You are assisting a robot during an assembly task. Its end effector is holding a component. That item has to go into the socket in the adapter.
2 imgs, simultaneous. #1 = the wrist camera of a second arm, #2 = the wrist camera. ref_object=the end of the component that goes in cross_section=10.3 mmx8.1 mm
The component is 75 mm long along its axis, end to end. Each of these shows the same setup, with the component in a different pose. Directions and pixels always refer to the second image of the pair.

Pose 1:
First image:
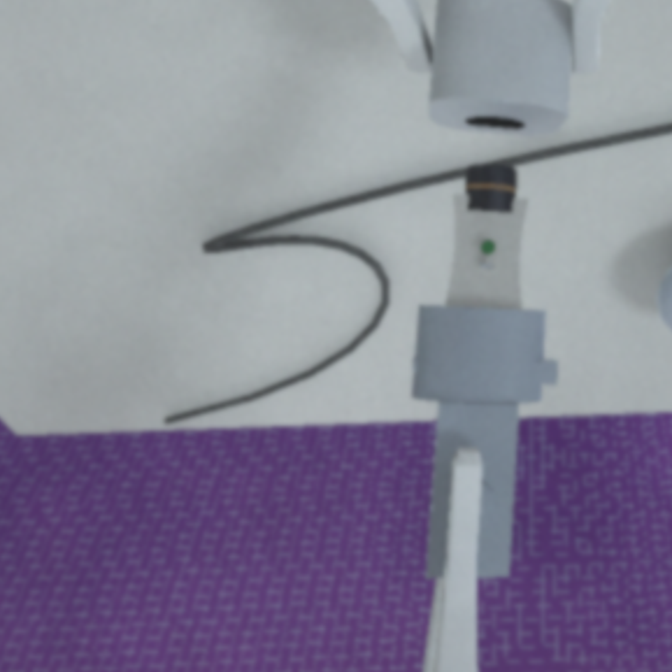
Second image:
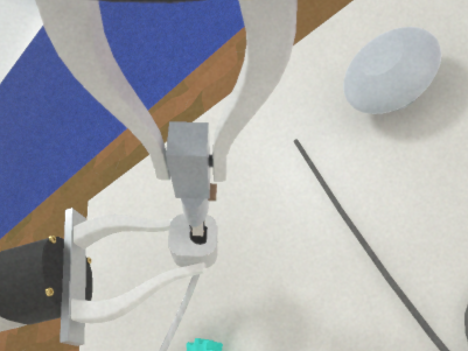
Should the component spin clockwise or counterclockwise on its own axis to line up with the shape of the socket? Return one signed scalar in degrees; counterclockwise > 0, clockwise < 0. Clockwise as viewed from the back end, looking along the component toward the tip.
0

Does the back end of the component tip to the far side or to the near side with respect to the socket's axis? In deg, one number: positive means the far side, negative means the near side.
0

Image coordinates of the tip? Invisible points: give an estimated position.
(199, 227)

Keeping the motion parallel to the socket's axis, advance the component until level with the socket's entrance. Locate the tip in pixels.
(200, 234)

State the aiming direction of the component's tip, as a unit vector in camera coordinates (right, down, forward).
[0.00, 0.39, 0.92]

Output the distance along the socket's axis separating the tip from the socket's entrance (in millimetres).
9.2

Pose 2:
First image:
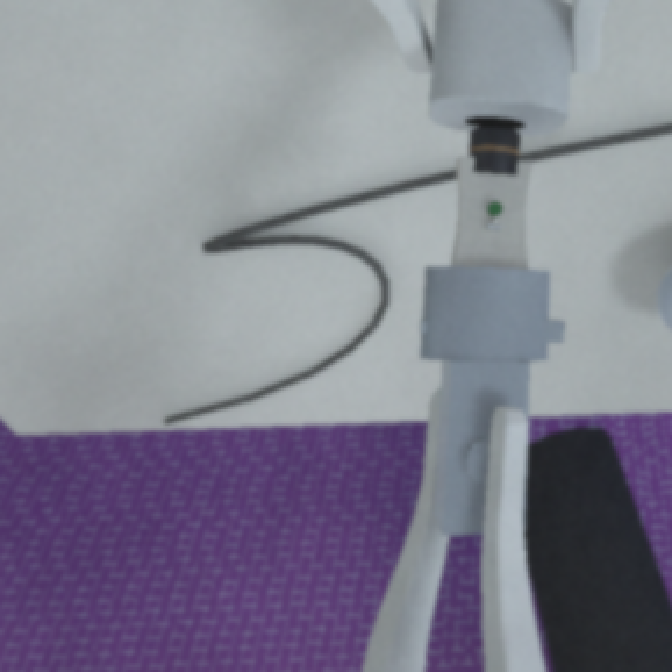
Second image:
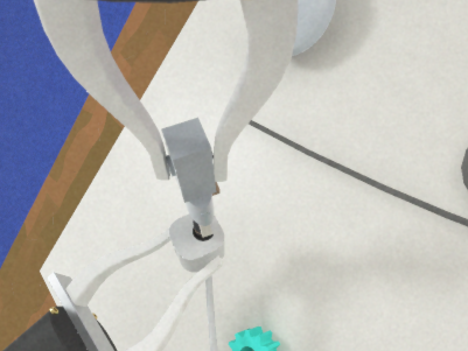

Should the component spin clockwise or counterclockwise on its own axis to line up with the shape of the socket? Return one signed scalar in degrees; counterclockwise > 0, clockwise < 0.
+6

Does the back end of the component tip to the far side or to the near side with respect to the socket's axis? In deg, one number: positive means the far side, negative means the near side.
+1

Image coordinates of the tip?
(204, 228)

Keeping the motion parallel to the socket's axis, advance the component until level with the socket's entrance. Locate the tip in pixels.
(204, 230)

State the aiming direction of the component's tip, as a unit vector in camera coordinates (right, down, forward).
[0.05, 0.40, 0.91]

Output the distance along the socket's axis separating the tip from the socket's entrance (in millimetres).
1.7

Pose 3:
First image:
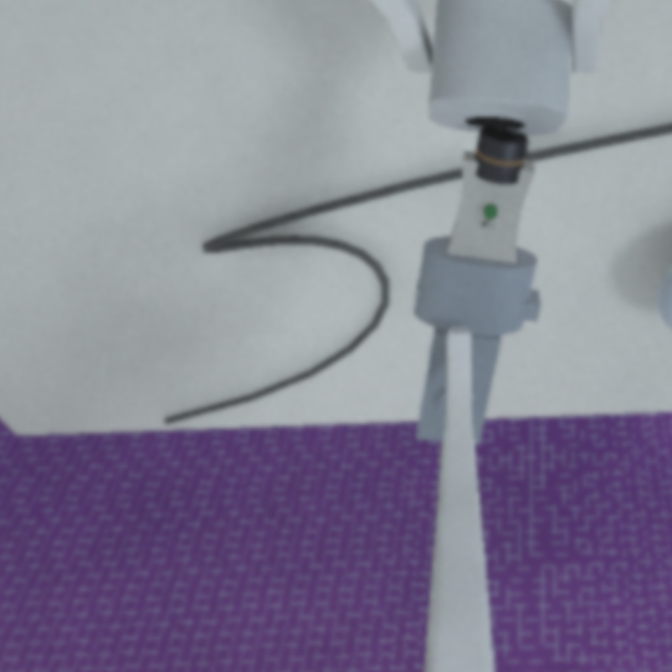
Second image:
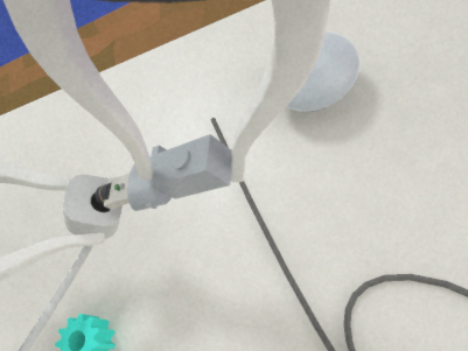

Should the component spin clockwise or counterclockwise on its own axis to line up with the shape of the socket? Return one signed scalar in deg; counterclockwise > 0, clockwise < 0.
0

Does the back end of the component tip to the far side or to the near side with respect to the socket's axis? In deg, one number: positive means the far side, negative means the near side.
-7

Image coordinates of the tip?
(103, 196)

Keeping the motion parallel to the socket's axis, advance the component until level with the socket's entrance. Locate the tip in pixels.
(103, 197)

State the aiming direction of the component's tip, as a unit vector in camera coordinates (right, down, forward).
[-0.78, 0.10, 0.62]

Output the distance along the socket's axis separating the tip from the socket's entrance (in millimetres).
2.0
